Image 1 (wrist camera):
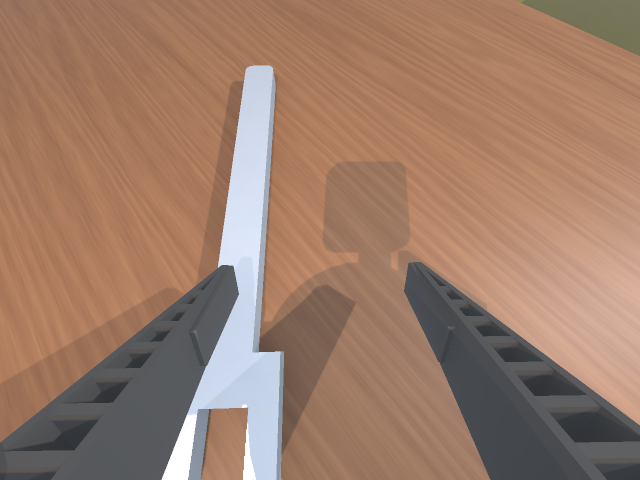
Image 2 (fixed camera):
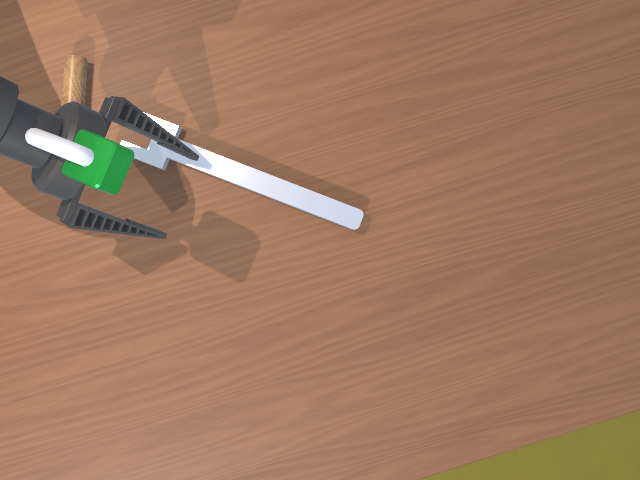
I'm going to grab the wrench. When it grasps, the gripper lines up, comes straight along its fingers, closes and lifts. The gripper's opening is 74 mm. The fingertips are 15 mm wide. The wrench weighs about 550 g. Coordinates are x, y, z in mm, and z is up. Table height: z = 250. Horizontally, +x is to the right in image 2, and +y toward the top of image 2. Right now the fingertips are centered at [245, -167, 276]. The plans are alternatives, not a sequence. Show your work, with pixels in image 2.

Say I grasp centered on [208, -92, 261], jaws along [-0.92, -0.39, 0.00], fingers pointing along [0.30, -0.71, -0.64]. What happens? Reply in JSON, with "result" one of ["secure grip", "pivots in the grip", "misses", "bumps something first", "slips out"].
Open fingertips: [110, 135] and [180, 106]
Their height above the table: 11 mm
Way in: clear.
The fingers overlap it by 11 mm from their tips.
Width at the pads: 24 mm
Once gripped, the pads press on it about 25° from head-on.
Weight: about 550 g
Center of mass: [233, 172]
That's more twist than the pads can resist.
Answer: {"result": "pivots in the grip"}

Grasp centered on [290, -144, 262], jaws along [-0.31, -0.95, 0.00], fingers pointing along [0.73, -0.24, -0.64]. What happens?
Open fingertips: [216, 209] and [240, 137]
Their height above the table: 12 mm
Way in: clear.
The fingers overlap it by 10 mm from their tips.
Width at the pads: 20 mm
Once gripped, the pads press on it head-on.
Weight: about 550 g
Center of mass: [233, 172]
The pads can hold that.
Answer: It's held firmly, and lifts cleanly.
